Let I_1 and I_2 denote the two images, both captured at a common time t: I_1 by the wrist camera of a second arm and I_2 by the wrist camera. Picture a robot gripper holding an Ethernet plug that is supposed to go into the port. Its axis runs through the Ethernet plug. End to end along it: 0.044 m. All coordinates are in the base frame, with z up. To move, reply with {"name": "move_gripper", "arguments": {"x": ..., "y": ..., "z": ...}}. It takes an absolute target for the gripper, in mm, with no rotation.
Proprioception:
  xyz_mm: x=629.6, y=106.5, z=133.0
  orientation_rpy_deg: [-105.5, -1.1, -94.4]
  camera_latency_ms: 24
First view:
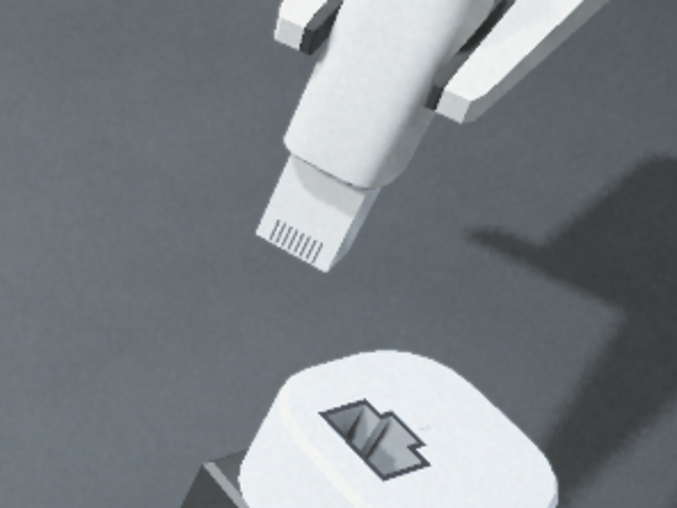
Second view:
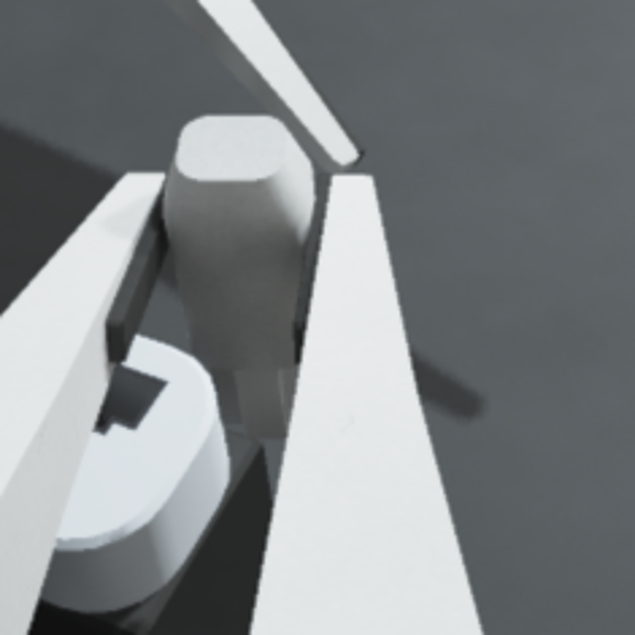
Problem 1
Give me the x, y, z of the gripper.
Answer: x=629.6, y=106.5, z=133.0
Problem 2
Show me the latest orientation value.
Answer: [-105.5, -1.1, -94.4]
